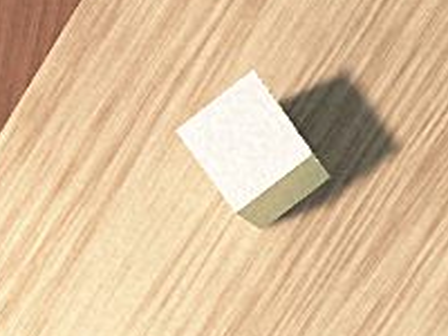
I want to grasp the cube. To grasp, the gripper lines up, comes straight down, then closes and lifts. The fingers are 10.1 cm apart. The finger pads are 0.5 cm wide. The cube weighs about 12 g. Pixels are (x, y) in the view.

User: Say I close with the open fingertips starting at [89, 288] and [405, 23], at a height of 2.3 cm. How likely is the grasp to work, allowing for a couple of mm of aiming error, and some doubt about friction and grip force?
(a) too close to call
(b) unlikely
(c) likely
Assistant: a
